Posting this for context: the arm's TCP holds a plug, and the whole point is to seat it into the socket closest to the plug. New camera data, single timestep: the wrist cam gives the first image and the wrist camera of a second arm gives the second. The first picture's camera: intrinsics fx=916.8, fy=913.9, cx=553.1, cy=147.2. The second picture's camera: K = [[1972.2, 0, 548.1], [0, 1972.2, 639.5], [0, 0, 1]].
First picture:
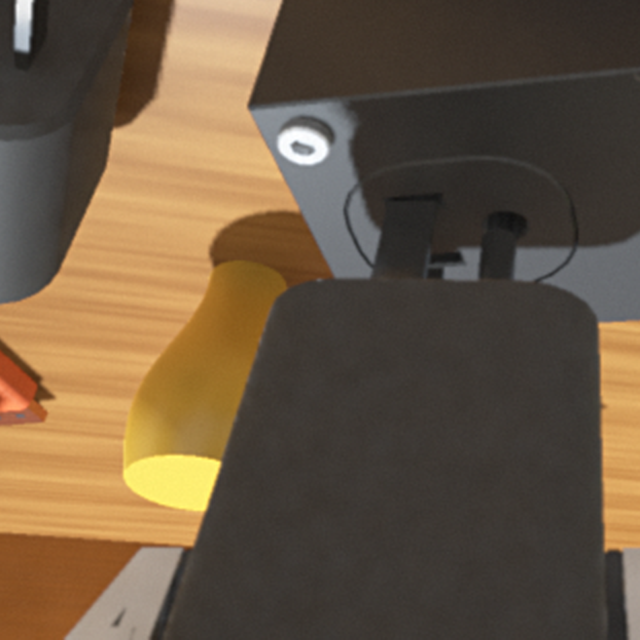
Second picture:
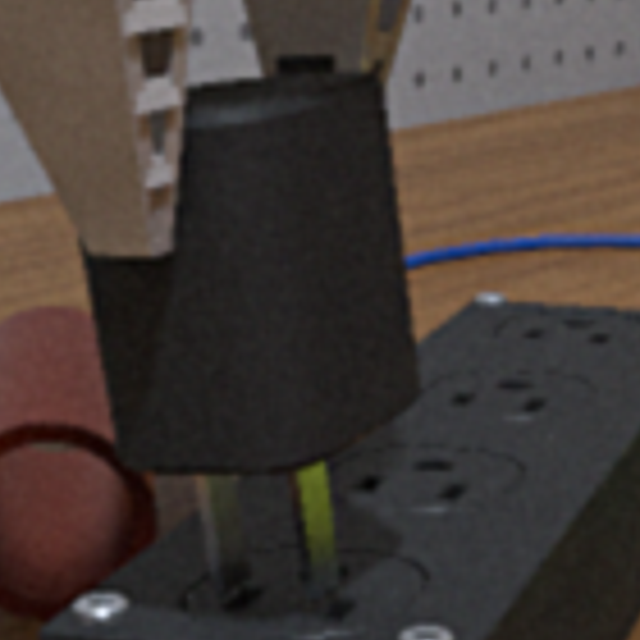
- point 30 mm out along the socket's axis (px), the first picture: (446, 436)
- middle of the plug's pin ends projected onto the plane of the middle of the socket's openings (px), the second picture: (298, 590)
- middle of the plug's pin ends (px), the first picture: (455, 237)
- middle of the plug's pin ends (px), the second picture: (297, 576)
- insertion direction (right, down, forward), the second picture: [-0.01, 0.93, 0.38]
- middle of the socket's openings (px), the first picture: (463, 229)
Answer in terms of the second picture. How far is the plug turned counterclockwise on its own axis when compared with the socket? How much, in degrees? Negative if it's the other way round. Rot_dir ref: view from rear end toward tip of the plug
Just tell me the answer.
-7
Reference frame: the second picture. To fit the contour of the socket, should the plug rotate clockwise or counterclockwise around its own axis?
counterclockwise
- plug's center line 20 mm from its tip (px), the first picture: (438, 360)
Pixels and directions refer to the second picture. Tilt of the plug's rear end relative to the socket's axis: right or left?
left
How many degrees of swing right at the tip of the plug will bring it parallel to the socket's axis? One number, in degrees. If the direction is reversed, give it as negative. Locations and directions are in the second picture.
-6
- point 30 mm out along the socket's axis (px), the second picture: (296, 354)
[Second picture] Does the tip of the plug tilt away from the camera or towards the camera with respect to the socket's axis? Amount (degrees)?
2° towards
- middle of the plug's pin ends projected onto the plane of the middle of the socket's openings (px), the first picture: (456, 226)
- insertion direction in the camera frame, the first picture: [0.00, -0.72, 0.69]
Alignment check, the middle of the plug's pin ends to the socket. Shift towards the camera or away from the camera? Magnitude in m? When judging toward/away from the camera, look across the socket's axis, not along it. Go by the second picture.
0.0004 m away
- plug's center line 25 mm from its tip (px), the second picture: (268, 380)
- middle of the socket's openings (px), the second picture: (306, 588)
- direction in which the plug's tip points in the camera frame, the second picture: [0.09, 0.93, 0.36]
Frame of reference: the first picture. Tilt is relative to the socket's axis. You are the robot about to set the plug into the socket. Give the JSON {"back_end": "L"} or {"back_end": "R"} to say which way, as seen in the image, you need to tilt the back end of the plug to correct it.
{"back_end": "R"}
